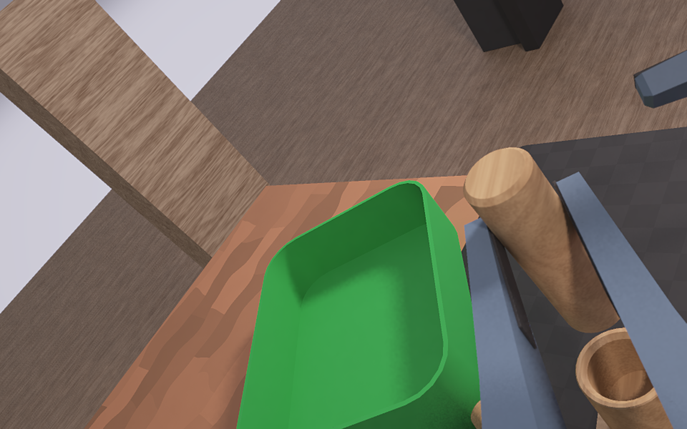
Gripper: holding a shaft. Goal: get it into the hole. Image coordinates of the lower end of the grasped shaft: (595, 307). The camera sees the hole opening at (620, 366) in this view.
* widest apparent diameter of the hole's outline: 74 px
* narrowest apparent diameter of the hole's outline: 62 px
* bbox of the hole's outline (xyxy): [585, 336, 659, 398]
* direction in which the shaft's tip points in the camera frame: [0.61, 0.59, 0.53]
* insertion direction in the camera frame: [0.58, 0.65, 0.50]
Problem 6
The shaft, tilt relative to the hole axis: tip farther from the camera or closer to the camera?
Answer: farther
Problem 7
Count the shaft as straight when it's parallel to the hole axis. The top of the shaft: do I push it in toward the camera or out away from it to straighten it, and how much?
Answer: Out away from the camera, 3 degrees
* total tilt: 4 deg
